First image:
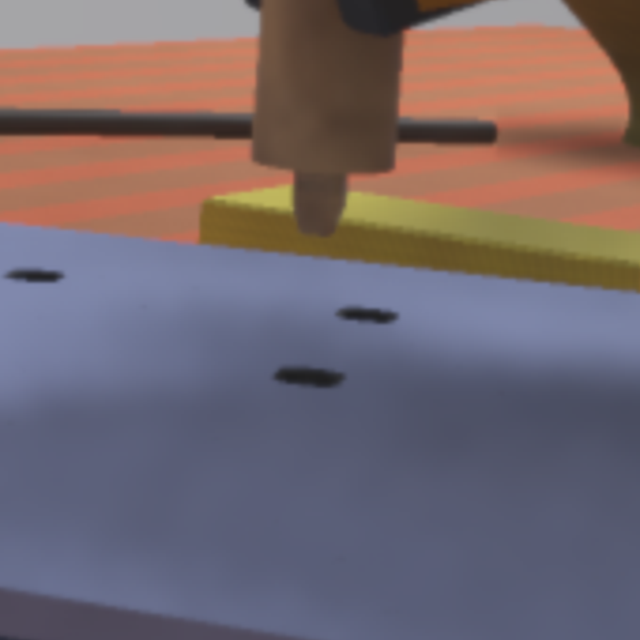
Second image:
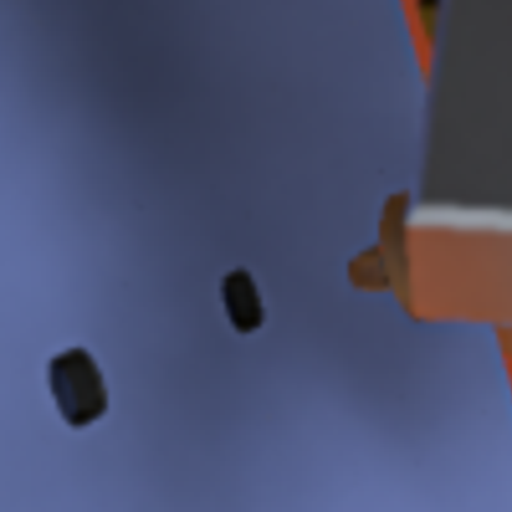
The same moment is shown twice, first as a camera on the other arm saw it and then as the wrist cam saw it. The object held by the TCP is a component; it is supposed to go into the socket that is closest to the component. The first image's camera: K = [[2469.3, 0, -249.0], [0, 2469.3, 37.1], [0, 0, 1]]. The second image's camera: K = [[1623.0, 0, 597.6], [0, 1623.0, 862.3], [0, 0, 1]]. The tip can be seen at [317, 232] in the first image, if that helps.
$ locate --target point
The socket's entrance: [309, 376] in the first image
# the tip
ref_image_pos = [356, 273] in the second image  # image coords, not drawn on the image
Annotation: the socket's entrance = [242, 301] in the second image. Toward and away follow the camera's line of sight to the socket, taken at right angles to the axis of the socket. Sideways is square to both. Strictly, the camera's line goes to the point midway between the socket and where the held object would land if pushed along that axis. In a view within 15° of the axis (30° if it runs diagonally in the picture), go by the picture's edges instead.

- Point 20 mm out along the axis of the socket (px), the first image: [327, 130]
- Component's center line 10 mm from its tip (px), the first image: [326, 109]
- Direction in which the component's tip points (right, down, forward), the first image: [-0.05, 1.00, 0.08]
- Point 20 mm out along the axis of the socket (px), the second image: [438, 249]
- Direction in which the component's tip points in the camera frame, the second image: [-0.94, 0.12, 0.31]
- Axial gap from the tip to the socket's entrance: 0.012 m
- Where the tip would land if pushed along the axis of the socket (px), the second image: [243, 303]
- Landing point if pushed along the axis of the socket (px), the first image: [306, 376]
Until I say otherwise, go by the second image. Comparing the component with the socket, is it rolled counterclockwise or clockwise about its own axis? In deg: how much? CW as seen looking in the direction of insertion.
Can't tell exactly from this view: somewhere between 21° clockwise and 13° counterclockwise. A closer look or another angle would help.
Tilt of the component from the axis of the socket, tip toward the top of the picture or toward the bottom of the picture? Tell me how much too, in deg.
0°
